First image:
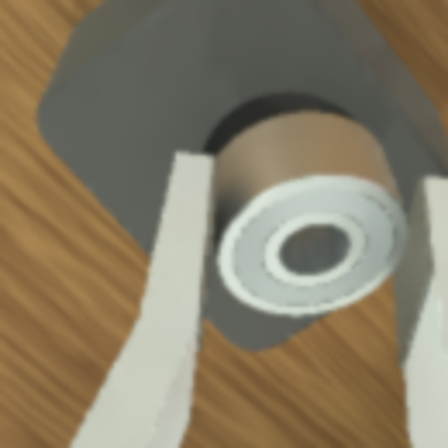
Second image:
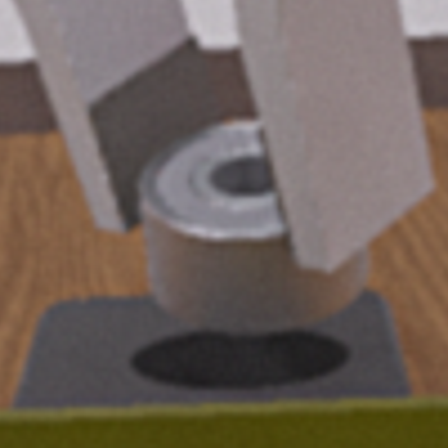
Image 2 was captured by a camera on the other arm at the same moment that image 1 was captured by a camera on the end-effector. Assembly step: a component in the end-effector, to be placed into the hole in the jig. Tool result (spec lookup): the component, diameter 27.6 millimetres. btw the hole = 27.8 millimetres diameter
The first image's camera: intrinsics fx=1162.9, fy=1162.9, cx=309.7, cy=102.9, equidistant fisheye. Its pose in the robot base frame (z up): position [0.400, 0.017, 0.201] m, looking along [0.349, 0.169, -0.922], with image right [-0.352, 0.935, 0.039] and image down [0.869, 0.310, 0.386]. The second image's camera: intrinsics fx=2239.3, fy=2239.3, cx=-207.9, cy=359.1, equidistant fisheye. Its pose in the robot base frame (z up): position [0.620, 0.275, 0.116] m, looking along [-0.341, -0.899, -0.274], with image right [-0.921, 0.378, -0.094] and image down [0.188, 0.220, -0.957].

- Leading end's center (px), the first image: (296, 185)
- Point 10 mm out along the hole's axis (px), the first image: (288, 202)

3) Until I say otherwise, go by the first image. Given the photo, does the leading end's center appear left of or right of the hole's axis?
Right

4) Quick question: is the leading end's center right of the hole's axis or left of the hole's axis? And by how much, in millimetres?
Right, 1.3 mm
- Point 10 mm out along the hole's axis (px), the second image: (236, 279)
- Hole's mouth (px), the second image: (240, 356)
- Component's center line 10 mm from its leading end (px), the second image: (253, 202)
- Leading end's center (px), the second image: (259, 271)
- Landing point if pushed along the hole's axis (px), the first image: (294, 155)

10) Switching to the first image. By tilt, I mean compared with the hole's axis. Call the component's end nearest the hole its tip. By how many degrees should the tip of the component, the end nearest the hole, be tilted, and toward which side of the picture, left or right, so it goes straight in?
8° to the right
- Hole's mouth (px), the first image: (287, 173)
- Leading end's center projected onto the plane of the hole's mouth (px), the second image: (262, 351)
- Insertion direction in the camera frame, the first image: [-0.04, -0.39, 0.92]

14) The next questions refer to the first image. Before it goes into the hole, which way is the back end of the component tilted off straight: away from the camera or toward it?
The back end is tilted 16° away from the camera.
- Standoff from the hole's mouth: 10.4 mm
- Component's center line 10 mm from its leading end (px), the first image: (309, 231)

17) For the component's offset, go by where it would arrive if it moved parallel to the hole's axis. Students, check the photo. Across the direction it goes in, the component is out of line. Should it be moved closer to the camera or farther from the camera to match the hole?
Farther

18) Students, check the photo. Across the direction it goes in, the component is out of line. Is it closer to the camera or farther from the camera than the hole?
Closer
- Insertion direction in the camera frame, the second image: [0.09, 0.96, 0.27]
